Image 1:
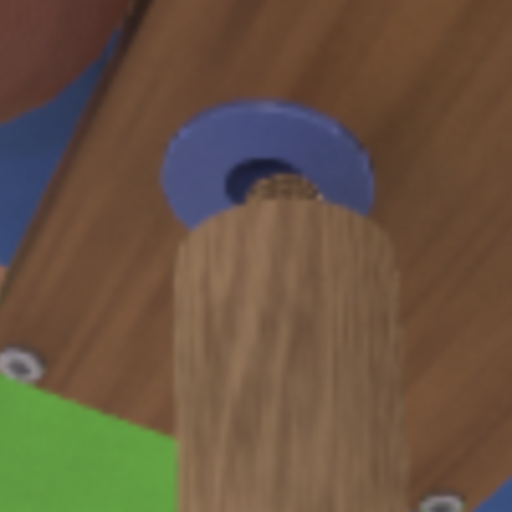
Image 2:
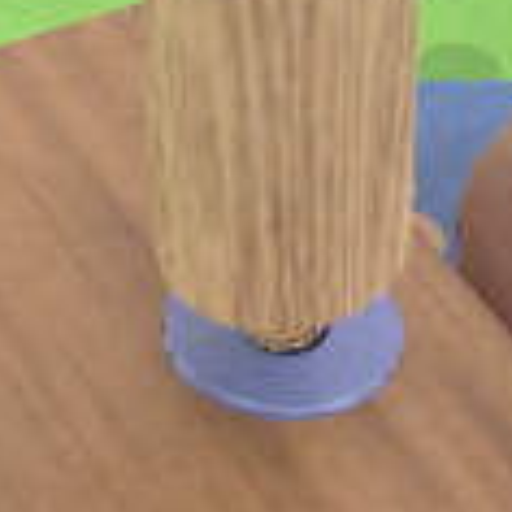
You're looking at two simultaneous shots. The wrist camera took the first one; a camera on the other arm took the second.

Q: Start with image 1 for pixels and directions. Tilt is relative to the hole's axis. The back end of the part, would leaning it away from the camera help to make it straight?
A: No
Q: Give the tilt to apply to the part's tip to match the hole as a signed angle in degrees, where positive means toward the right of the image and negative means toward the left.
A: +7°
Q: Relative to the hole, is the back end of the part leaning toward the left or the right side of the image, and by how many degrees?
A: Toward the right side, 7 degrees
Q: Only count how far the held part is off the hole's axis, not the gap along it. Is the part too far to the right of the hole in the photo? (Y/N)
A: Y
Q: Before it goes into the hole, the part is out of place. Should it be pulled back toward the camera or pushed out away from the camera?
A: Pushed out
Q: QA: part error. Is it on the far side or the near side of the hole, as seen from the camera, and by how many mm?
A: Near side, 1.3 mm
